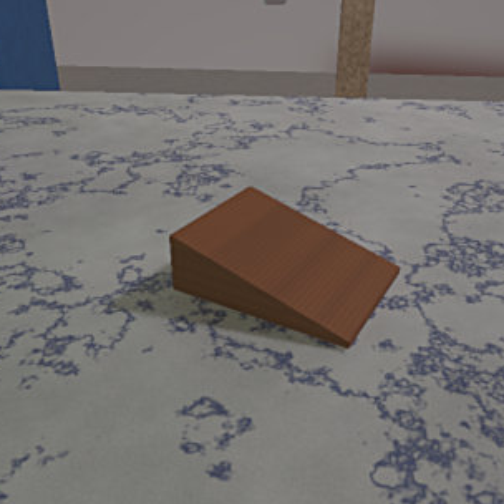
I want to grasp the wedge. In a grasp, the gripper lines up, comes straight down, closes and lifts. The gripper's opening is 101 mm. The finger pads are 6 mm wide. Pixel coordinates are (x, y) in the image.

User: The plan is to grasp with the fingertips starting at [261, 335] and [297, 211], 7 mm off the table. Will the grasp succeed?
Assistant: Yes
